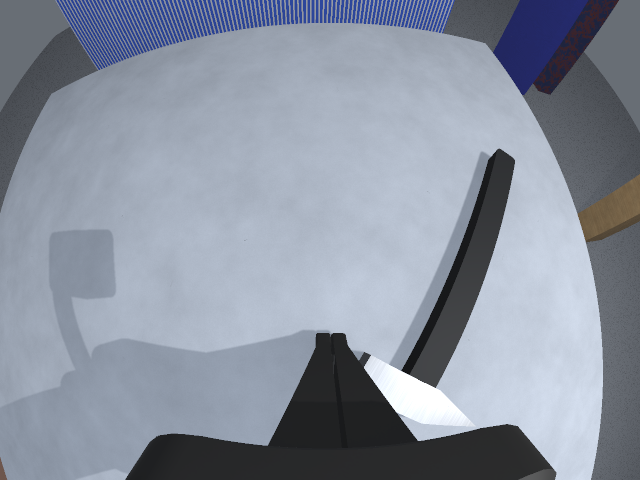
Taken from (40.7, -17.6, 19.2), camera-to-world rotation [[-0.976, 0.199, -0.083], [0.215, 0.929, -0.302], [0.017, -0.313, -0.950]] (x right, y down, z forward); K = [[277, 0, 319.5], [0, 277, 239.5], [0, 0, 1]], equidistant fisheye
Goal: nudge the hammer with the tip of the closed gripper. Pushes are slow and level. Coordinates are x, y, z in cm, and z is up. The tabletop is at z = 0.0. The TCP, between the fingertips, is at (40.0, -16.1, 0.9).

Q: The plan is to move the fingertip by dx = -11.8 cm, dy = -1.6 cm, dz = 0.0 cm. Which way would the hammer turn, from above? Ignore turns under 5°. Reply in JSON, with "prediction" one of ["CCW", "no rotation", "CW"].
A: {"prediction": "CW"}

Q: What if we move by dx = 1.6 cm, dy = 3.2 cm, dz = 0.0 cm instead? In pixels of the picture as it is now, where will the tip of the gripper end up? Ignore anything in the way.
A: (317, 398)

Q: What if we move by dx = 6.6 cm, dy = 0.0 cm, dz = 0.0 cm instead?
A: (233, 364)
